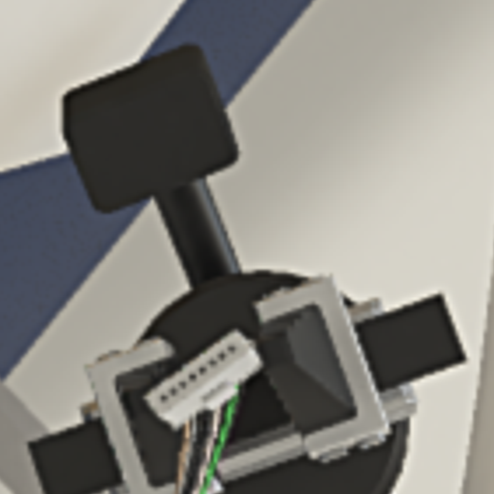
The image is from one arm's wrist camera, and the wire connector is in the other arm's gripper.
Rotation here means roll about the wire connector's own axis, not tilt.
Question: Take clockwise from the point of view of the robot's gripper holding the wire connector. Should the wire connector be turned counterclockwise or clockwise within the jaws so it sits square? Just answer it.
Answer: Counterclockwise
